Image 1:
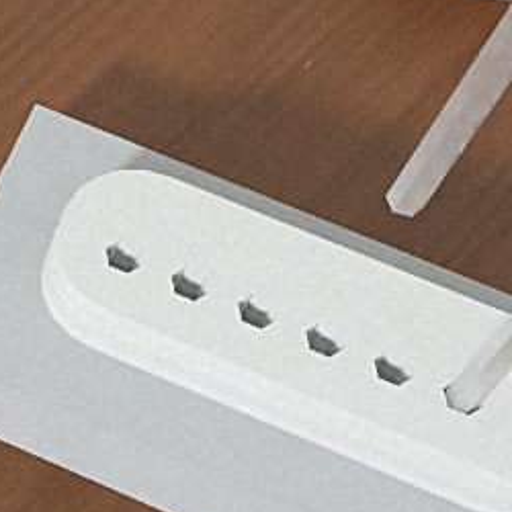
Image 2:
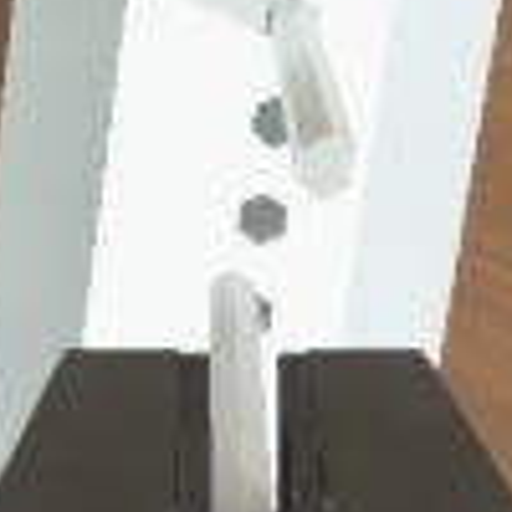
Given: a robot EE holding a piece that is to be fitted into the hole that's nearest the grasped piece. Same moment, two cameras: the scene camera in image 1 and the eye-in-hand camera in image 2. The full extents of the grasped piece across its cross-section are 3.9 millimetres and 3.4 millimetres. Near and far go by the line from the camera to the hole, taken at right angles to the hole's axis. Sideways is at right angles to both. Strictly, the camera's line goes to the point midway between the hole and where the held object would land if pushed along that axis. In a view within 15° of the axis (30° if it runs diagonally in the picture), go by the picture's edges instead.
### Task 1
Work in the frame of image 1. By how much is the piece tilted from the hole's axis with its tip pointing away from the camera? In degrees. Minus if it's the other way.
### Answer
0

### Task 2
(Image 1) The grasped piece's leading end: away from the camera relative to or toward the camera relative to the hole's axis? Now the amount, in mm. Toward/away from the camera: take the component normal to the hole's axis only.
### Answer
away, 2.4 mm

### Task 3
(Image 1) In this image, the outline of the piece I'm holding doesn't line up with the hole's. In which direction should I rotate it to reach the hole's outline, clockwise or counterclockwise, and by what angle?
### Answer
Clockwise, 8°.

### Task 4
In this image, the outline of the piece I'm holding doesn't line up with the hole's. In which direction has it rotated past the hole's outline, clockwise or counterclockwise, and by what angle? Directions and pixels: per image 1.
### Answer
Counterclockwise, 8°.
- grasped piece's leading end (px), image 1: (403,202)
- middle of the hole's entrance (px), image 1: (325,339)
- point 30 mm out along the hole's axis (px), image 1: (431,185)
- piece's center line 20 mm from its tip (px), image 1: (486,79)
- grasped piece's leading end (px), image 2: (232,292)
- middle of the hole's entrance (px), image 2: (262,219)
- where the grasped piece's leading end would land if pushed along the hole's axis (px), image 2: (229,225)
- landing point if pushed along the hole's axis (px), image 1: (325,319)
